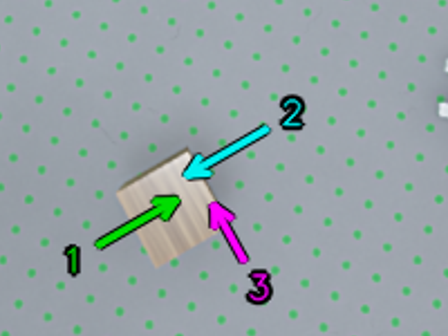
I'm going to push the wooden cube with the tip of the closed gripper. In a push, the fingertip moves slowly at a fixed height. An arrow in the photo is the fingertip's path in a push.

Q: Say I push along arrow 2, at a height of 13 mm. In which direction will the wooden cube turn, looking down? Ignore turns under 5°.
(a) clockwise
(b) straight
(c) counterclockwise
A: c
